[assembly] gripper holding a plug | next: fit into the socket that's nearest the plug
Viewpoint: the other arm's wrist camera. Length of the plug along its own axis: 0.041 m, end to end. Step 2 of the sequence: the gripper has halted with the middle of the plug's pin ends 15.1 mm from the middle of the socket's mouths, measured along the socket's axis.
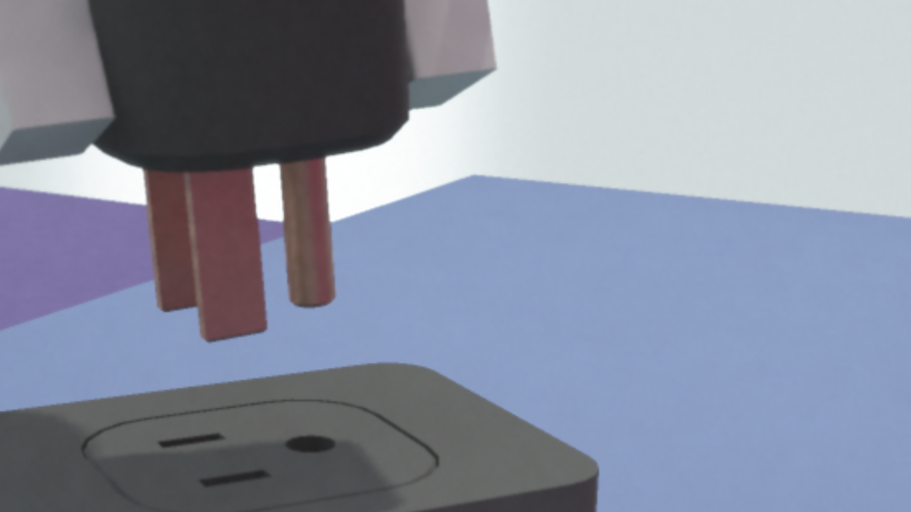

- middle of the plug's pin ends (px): (259,312)
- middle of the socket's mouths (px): (258,451)
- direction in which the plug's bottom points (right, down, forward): [0.05, 0.93, 0.37]
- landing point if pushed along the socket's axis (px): (262,454)

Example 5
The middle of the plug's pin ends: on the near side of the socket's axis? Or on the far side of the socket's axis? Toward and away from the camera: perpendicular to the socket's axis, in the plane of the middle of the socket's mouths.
near side

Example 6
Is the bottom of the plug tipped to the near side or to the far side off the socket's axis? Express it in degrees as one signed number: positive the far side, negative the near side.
1

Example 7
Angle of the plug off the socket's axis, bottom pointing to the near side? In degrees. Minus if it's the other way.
-1

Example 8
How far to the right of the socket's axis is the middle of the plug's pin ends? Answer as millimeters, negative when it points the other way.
0.3

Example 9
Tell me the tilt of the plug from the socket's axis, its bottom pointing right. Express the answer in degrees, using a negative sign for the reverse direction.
4

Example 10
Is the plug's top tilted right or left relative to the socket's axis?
left
